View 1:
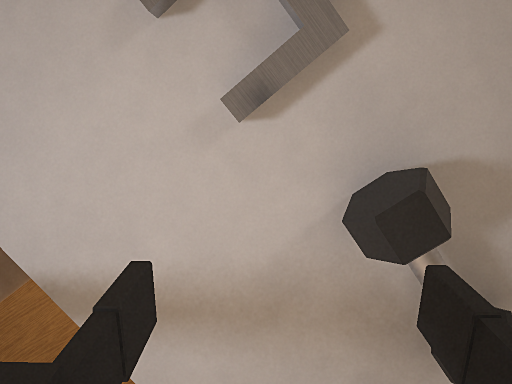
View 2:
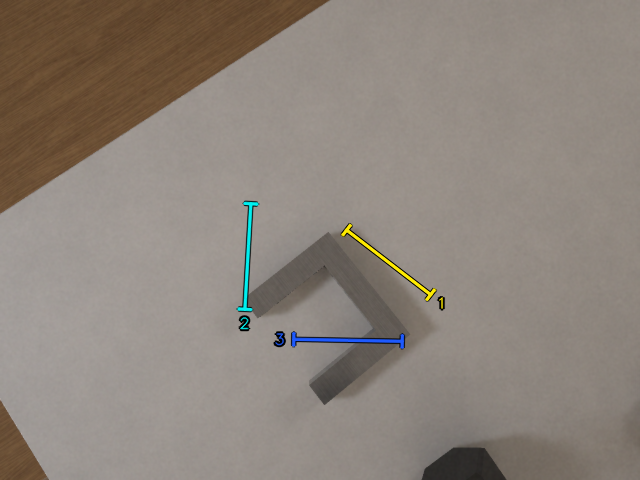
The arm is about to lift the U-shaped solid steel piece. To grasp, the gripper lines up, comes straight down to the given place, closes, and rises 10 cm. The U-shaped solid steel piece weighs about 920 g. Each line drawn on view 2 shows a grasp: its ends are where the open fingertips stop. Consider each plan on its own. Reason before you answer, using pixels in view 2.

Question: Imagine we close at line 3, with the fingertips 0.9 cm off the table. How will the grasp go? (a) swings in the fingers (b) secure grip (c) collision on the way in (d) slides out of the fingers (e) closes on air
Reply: Open fingertips: (293, 339) and (402, 341)
Way in: a finger hits the U-shaped solid steel piece at (405, 328).
Answer: c

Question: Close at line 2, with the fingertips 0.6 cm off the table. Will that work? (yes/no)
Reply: Open fingertips: (244, 309) and (250, 203)
Way in: a finger hits the U-shaped solid steel piece at (256, 311).
Answer: no
